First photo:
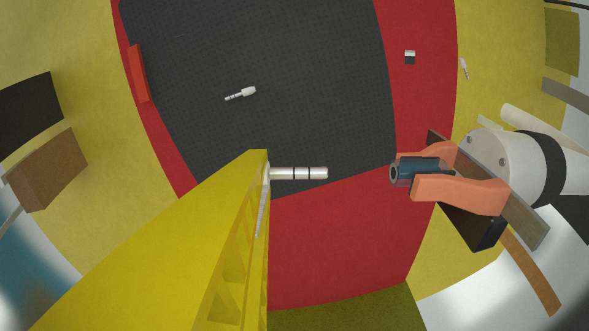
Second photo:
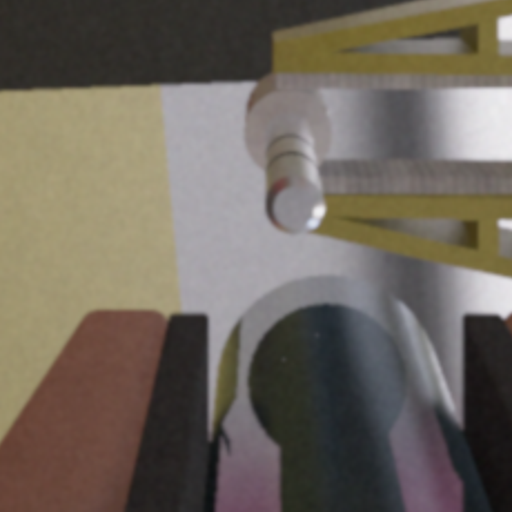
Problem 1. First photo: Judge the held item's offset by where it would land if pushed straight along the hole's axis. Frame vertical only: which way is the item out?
Toward the top
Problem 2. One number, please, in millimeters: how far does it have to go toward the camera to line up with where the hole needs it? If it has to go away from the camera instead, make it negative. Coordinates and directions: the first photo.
+1 mm
